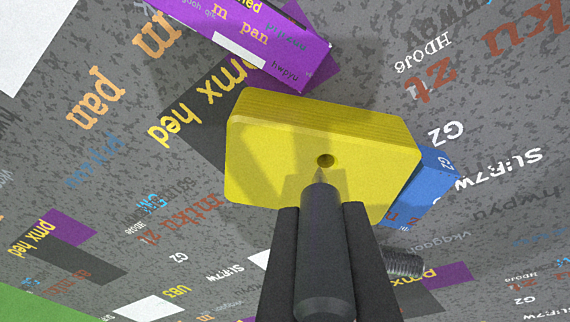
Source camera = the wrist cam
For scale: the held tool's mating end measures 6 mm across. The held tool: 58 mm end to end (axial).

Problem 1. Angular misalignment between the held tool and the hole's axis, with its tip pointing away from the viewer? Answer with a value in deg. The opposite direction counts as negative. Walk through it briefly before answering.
If it were straight, the held tool would be seen about 41° from end-on
It's seen about 34° from end-on
Its back end leans 41 - 34 = 7° toward the viewer, so its tip points away from the viewer
So: 7

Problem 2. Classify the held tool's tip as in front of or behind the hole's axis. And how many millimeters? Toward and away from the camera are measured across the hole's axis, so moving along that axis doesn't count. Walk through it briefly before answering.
Tip at [319, 167], hole at [325, 163]
Gap along the axis ≈ 8.4 mm
Pushed straight in, it lands at [318, 154]
Its miss has a component of 9.2 px toward the viewer
Scale that way ≈ 1.85 px/mm
Offset = 9.2 / 1.85 = 5.0 mm
So: in front, 5.0 mm
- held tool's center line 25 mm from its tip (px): [320, 212]
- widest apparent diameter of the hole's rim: 18 px
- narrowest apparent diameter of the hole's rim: 14 px
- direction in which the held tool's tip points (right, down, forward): [0.07, -0.54, 0.84]
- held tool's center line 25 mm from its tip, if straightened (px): [321, 218]
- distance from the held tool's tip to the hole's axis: 5.7 mm
